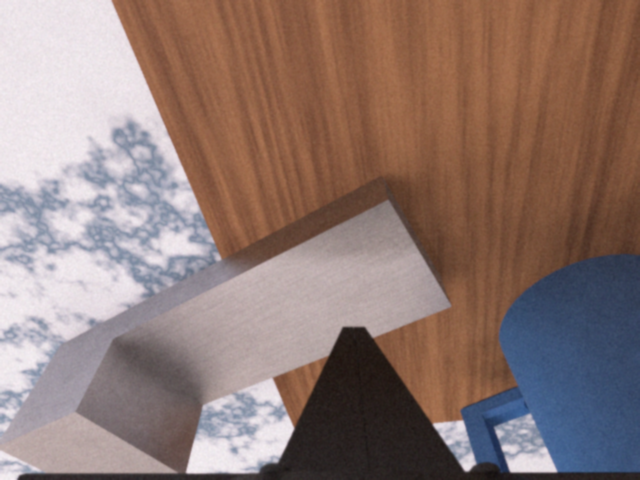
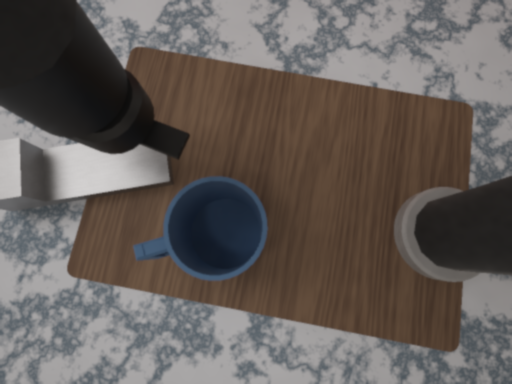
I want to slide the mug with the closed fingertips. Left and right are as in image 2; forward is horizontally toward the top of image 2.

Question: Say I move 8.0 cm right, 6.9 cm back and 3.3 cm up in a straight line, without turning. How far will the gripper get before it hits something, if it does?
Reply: About 7.5 cm
